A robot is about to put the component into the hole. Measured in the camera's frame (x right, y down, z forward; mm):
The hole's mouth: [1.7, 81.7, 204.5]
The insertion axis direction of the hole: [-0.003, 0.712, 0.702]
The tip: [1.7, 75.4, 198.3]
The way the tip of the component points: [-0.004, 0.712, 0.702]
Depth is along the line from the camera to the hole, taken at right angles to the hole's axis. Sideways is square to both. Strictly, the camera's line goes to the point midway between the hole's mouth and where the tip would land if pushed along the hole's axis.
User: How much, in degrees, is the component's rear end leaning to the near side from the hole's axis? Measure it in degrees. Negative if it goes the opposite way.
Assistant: 0
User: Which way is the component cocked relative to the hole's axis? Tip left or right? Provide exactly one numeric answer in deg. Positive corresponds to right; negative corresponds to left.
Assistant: 0
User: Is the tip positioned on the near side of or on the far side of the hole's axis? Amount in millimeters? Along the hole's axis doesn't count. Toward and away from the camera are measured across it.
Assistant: 0.0 mm
